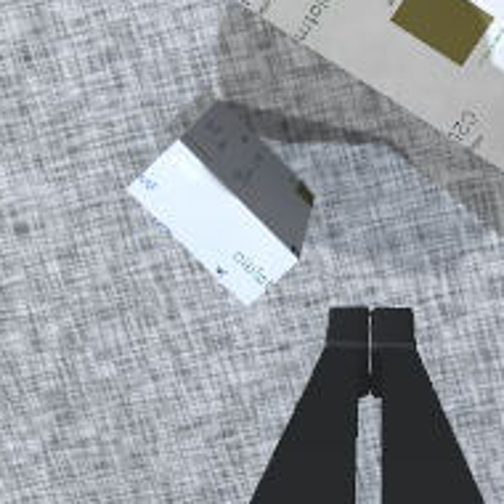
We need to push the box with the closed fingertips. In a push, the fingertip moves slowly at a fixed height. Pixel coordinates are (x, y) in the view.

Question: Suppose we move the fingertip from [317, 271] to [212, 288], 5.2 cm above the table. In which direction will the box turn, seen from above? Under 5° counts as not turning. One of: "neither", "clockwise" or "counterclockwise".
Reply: clockwise

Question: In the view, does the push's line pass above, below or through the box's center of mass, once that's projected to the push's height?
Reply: Below it

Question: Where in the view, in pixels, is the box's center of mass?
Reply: [231, 192]
